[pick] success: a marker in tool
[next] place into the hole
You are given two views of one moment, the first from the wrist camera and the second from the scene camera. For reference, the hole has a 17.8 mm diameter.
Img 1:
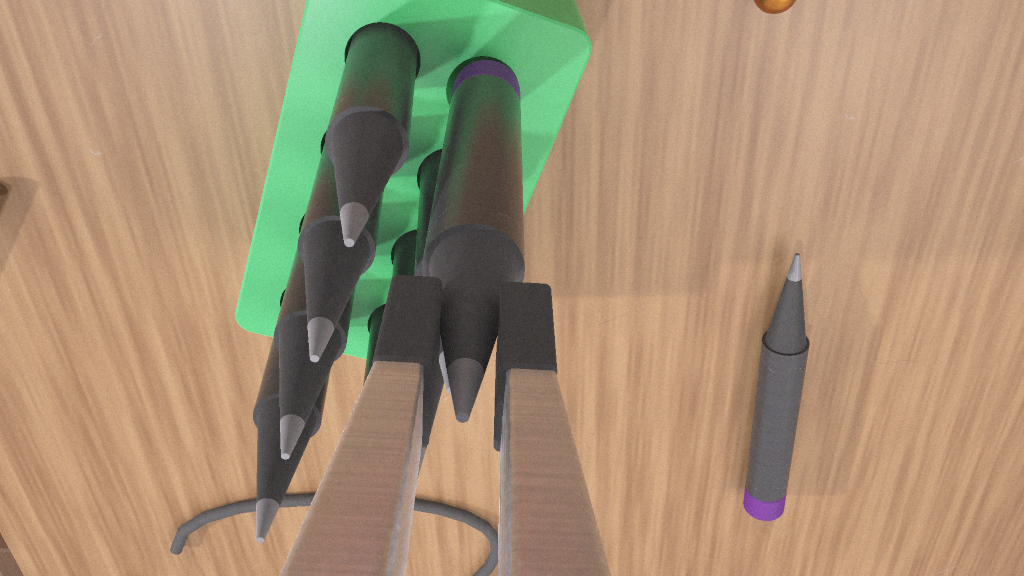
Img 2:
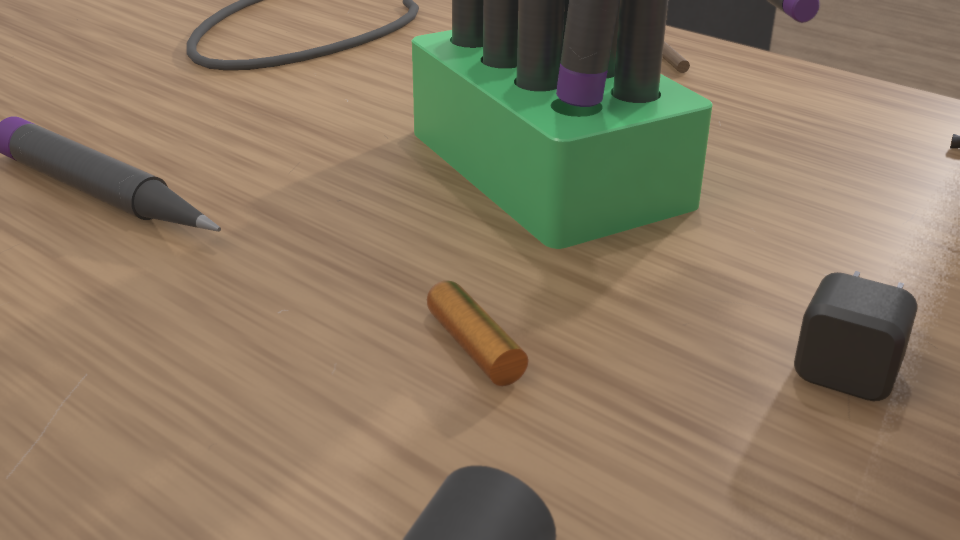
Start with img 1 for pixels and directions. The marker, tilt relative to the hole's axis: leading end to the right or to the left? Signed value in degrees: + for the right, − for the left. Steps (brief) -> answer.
Leading end at (486, 91)
50 mm back along its center line: (480, 177)
If it were straight, that would be at (494, 192)
The difference has a component of 13.3 px to the left
At about 5.26 px/mm, that's 13.3 / 5.26 = 2.5 mm
Its tail end leans asin(2.5 / 50) = 3° that way, so its leading end points to the right
Answer: 3

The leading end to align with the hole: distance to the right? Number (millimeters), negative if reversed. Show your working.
Leading end at (486, 91), hole at (482, 91)
Gap along the axis ≈ 3.4 mm
Pushed straight in, it lands at (486, 86)
Its miss has a component of 3.8 px to the right
Scale that way ≈ 4.15 px/mm
Offset = 3.8 / 4.15 = 0.9 mm
Answer: -0.9

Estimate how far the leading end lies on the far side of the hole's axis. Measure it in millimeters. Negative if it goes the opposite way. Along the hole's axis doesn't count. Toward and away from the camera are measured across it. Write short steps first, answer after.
Img 1: leading end at (486, 91), hole at (482, 91)
Img 2: leading end at (579, 98), hole at (576, 106)
Let g be the gap along the axis, d the offset away from img 1's camera, and s the offset to the right in img 1
s ≈ 0.9 mm
In img 1 it looks 0.0 mm out along the axis: 0.38 g + 0.93 d - 0.01 s = 0.0
In img 2 it looks 2.6 mm out along the axis: 0.92 g + 0.21 d - 0.33 s = 2.6
Solving: g = 3.5 mm, d = -1.4 mm
Answer: -1.4

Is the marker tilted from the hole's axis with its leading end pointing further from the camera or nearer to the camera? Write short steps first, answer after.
If it were straight, the marker would be seen about 22° from end-on
It's seen about 18° from end-on
Its tail end leans 22 - 18 = 4° nearer to the camera, so its leading end points further from the camera
Answer: Further

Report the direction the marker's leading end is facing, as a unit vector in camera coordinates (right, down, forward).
[0.00, -0.52, 0.86]

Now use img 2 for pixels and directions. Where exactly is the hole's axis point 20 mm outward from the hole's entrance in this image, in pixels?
(579, 50)

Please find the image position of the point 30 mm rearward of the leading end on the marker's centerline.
(592, 12)

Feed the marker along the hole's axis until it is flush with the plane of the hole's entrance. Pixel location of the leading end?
(578, 108)
